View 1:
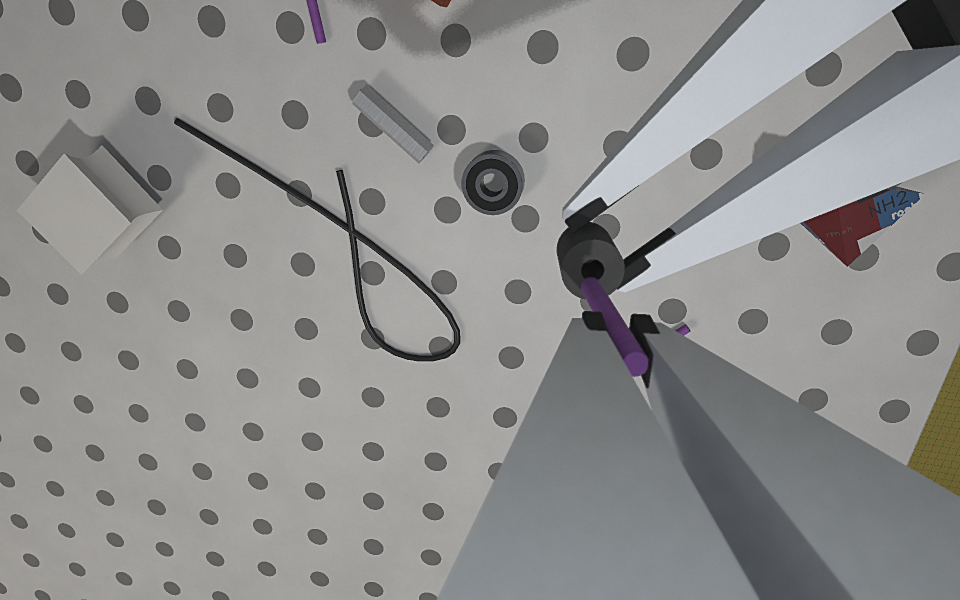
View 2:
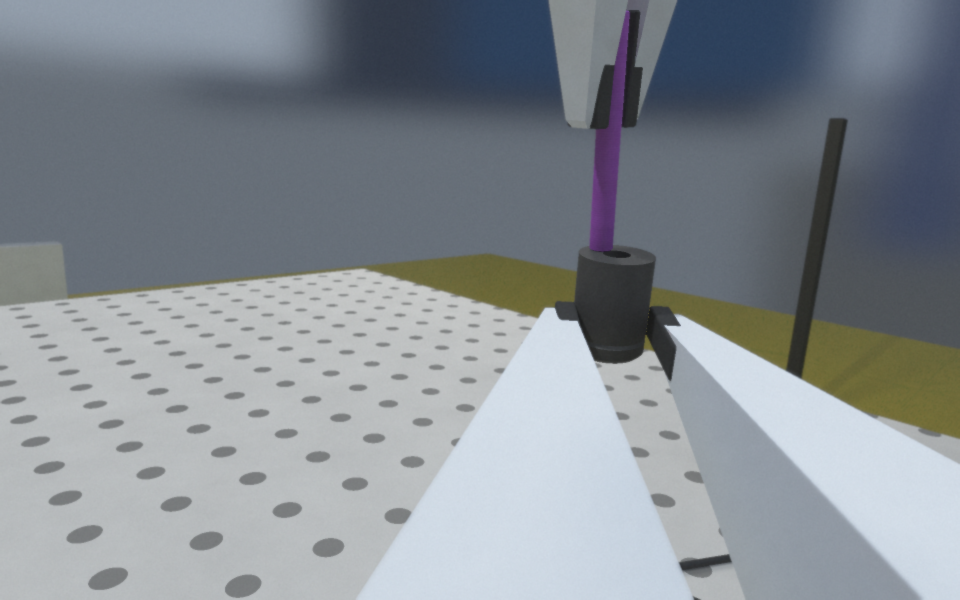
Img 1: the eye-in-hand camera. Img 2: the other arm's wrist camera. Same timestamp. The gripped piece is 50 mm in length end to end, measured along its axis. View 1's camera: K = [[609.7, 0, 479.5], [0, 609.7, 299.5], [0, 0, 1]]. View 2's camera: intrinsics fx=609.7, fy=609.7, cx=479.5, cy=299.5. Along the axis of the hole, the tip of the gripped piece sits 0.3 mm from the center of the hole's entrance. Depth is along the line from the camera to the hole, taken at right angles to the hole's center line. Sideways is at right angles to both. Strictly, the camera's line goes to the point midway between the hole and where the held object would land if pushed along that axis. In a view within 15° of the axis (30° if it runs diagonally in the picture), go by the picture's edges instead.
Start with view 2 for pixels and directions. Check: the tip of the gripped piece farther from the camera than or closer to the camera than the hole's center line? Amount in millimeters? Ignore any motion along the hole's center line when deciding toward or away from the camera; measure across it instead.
farther, 2.5 mm
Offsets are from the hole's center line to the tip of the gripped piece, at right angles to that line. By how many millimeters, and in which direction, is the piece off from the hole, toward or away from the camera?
2.5 mm away from the camera
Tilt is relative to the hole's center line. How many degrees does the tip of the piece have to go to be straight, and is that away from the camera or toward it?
4°, toward the camera
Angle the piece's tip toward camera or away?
toward
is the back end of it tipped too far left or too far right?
left
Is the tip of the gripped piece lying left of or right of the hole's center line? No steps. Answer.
left
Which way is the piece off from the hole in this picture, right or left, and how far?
Left, 3.7 mm
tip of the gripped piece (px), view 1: (590, 286)
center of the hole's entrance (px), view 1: (592, 270)
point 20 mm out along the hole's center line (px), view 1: (601, 294)
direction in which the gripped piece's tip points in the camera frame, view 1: [-0.01, -0.34, 0.94]
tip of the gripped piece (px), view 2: (600, 248)
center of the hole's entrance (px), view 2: (617, 254)
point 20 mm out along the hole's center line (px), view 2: (627, 165)
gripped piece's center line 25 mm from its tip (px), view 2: (607, 138)
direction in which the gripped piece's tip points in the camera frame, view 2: [0.02, 0.92, 0.39]
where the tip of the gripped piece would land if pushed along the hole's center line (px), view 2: (600, 250)
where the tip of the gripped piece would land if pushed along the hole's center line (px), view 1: (590, 285)
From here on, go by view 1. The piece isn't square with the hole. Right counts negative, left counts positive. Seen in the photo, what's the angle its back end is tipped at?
-4°
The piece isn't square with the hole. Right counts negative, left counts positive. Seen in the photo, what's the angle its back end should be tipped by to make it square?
4°
